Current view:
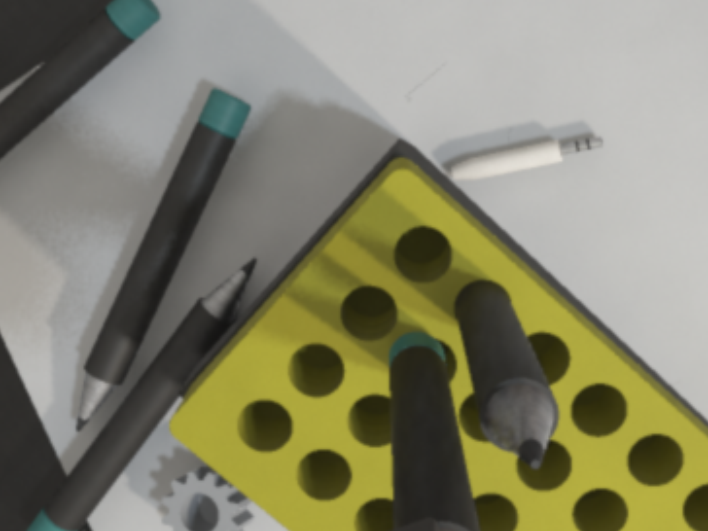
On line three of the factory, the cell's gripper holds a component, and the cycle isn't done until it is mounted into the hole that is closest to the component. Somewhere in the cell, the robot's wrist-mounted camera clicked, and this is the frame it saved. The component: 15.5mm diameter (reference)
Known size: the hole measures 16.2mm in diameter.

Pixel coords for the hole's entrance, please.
[428, 365]
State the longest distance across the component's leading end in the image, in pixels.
48 px
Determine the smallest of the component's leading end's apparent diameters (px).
46 px
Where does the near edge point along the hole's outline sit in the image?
[426, 337]
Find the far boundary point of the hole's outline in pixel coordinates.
[430, 392]
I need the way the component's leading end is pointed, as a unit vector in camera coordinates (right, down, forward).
[0.01, -0.23, 0.97]
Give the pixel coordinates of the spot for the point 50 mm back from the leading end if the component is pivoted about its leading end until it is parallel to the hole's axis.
[420, 421]
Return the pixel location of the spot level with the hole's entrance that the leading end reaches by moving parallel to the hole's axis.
[416, 354]
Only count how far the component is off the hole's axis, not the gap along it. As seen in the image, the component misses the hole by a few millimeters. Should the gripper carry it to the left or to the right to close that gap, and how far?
To the right, 3.2 mm
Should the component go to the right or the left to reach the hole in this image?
The right
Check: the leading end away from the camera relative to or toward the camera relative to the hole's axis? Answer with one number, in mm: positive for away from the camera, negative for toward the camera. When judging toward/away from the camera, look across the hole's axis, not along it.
-3.5
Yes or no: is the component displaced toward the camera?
Yes
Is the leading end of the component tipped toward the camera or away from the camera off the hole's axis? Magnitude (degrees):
toward, 1 degree
